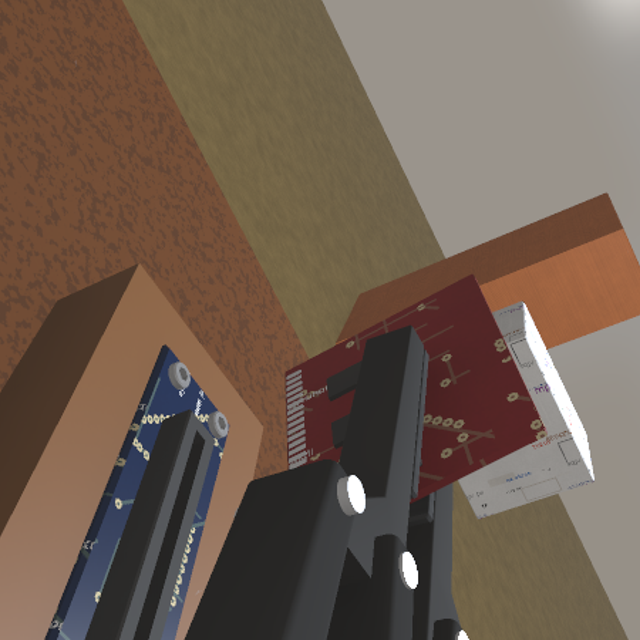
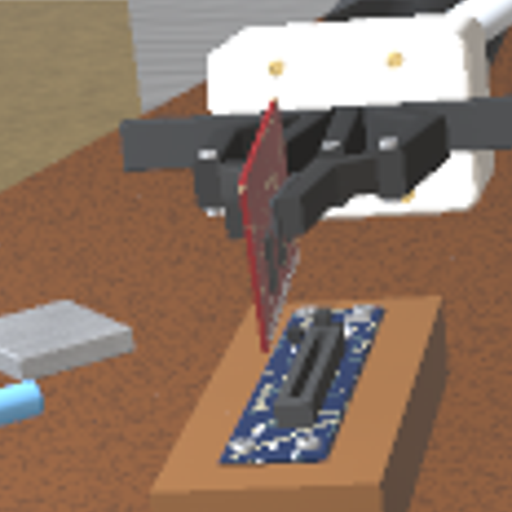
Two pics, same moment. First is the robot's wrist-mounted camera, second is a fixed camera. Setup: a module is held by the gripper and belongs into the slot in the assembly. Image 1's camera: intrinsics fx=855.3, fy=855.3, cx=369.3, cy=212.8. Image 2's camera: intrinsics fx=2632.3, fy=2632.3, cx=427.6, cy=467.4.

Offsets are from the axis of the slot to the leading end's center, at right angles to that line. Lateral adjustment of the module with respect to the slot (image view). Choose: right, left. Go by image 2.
Right

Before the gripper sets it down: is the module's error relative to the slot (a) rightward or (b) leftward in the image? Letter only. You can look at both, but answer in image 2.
b

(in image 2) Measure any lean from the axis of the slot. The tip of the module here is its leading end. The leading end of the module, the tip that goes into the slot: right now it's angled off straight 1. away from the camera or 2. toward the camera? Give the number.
1

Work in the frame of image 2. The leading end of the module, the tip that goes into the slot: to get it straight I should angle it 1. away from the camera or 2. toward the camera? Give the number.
2

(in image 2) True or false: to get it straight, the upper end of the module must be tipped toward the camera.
False

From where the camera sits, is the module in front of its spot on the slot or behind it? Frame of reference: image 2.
in front
